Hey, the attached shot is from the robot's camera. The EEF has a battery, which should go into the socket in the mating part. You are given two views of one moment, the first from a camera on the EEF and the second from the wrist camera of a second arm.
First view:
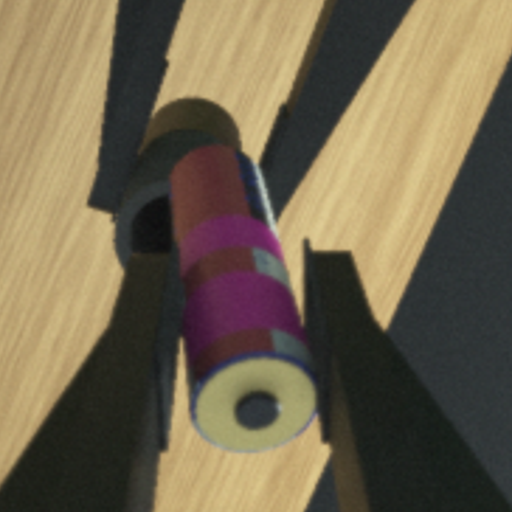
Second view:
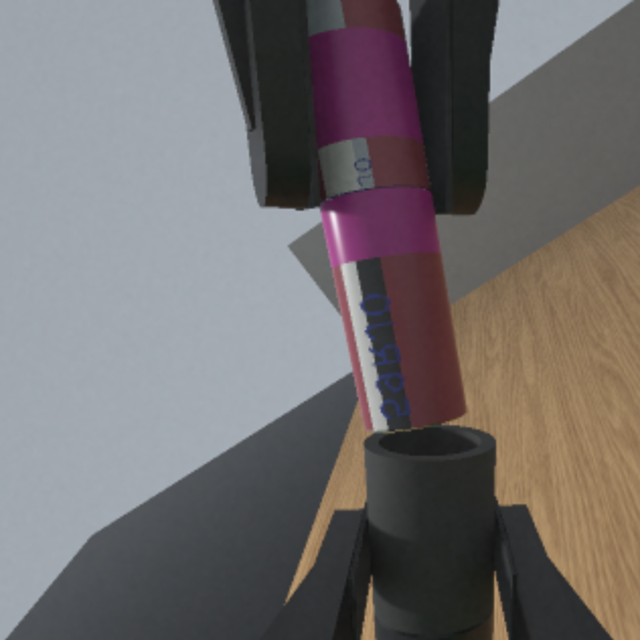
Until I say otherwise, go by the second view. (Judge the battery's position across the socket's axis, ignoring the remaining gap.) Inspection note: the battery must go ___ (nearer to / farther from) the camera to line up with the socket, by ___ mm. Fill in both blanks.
Farther from, 13.0 mm
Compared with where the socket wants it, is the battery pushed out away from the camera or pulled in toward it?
Pulled in
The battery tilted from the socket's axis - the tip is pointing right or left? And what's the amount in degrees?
right, 9°
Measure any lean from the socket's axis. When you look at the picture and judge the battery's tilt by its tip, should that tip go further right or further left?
The tip should go further left.
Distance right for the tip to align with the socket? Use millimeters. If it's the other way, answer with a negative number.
1.9
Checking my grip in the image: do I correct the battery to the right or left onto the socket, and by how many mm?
Right, 1.9 mm
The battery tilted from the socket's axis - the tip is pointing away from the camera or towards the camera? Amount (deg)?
towards, 7°
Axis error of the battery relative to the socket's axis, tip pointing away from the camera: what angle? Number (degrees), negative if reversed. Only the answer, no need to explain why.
-7
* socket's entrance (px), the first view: [179, 240]
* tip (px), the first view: [215, 186]
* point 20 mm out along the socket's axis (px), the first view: [171, 293]
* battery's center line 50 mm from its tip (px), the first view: [256, 406]
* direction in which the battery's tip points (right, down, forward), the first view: [-0.22, -0.51, 0.83]
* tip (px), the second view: [416, 422]
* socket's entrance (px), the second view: [430, 440]
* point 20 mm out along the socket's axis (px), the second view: [427, 312]
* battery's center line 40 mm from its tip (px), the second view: [358, 104]
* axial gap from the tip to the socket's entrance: 6.4 mm
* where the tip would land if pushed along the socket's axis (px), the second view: [418, 466]
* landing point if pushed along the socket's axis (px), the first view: [216, 173]
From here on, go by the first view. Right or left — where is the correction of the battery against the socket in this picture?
Left
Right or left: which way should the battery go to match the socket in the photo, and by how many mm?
Left, 4.8 mm
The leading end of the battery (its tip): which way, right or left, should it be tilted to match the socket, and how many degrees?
Right, 7°
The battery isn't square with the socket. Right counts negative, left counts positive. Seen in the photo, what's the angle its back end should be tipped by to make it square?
7°
